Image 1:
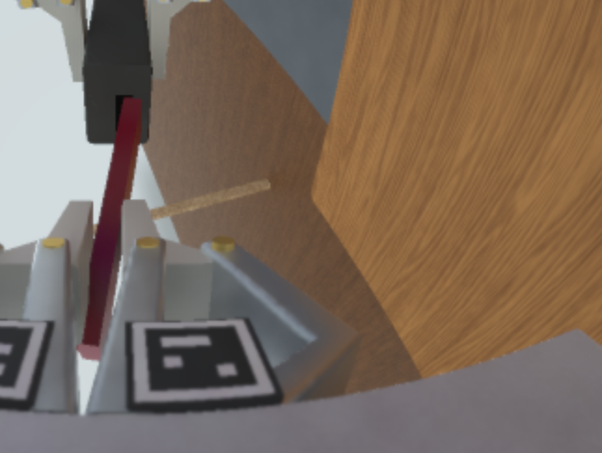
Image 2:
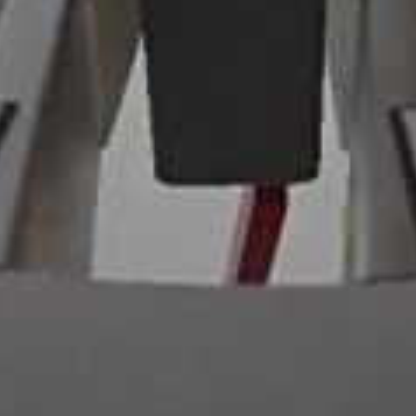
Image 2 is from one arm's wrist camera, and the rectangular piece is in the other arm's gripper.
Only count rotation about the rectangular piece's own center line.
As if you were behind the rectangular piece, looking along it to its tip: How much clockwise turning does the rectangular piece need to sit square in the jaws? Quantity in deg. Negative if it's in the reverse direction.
2
